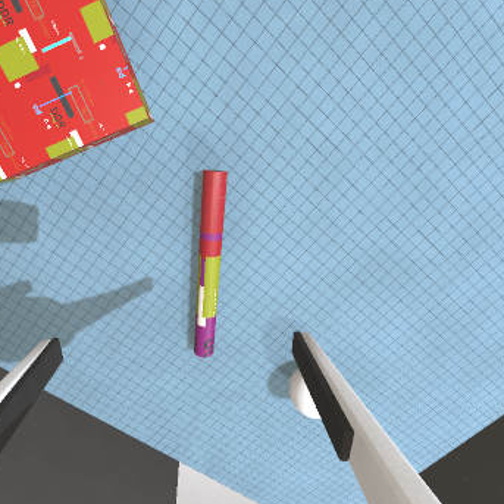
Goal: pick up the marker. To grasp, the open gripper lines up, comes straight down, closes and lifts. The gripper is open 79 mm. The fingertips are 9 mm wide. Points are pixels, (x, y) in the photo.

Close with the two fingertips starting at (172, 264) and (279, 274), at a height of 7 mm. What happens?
It's held firmly, and lifts cleanly.
